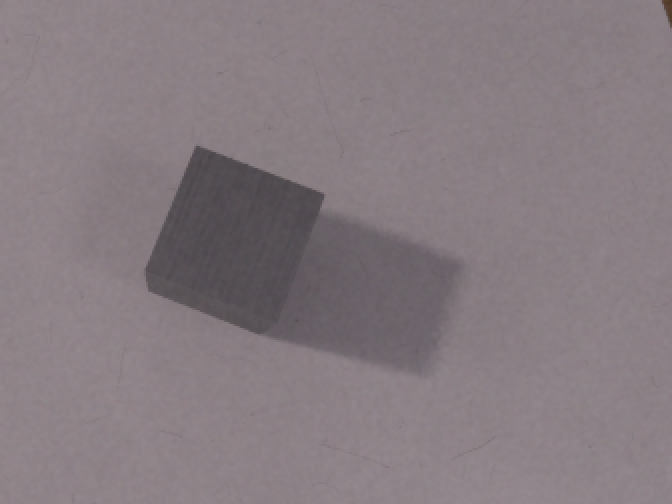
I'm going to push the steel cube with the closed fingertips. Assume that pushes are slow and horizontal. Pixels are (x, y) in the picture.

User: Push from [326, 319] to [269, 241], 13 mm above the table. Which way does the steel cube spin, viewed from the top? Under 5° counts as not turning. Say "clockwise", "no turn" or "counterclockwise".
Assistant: counterclockwise
